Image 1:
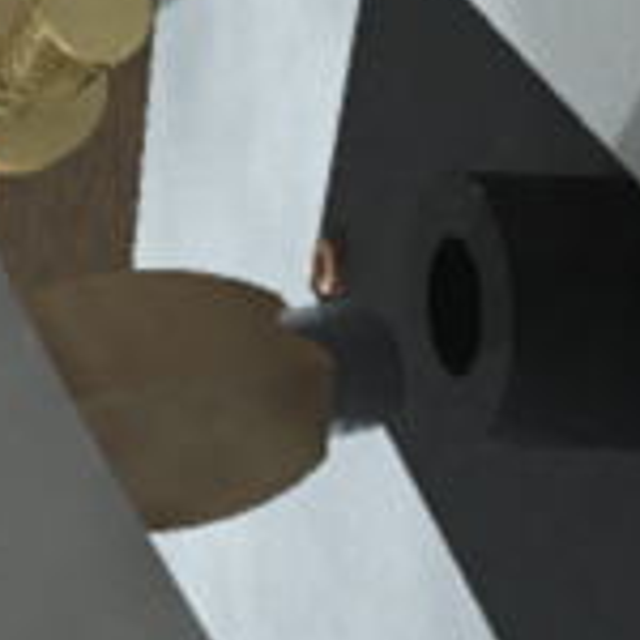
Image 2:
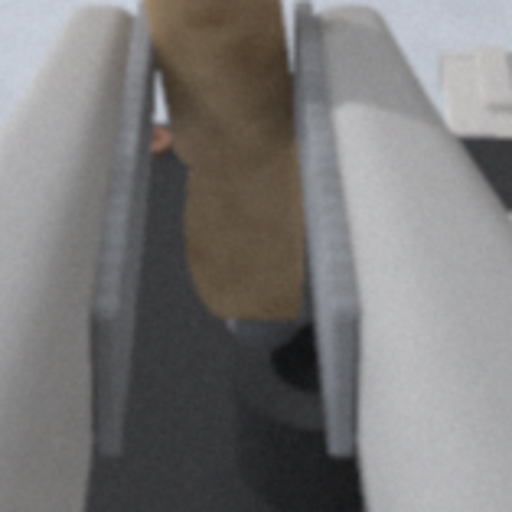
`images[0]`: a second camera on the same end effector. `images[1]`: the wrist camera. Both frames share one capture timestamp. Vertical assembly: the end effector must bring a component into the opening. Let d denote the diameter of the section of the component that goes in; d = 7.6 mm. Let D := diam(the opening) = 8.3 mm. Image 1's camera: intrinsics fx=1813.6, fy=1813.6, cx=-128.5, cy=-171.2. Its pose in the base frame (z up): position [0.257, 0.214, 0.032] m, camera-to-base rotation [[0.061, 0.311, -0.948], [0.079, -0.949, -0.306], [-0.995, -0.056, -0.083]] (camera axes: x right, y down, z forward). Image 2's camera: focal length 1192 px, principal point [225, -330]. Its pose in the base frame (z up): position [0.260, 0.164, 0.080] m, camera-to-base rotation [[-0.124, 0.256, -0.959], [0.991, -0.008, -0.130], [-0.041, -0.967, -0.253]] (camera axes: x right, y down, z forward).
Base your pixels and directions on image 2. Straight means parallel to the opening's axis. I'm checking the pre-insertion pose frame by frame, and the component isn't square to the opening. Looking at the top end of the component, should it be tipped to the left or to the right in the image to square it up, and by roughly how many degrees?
To the right, about 5°

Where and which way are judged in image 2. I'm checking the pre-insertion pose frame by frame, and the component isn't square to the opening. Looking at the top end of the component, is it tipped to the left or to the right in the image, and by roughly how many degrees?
To the left, about 5°

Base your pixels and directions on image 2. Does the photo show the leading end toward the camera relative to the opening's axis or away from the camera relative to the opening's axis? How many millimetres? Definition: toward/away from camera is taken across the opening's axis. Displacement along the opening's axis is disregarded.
away, 0.7 mm

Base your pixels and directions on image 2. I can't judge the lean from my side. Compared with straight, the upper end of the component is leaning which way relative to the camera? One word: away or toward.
toward

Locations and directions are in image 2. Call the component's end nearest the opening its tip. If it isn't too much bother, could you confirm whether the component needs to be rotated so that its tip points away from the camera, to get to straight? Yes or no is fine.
No

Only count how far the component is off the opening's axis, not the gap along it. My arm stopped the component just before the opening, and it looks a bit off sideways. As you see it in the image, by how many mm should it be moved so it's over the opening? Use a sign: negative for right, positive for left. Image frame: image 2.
-4.2 mm
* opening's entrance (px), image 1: [453, 305]
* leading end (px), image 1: [380, 362]
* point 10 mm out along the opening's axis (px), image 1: [290, 299]
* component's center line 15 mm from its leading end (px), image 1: [146, 395]
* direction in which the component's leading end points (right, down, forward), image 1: [0.97, -0.06, 0.22]
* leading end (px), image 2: [267, 320]
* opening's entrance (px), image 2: [313, 356]
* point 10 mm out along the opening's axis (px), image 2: [310, 270]
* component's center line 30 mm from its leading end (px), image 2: [227, 82]
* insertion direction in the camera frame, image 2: [0.04, 0.97, 0.25]
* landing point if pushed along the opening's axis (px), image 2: [269, 351]
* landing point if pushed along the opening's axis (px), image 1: [439, 364]
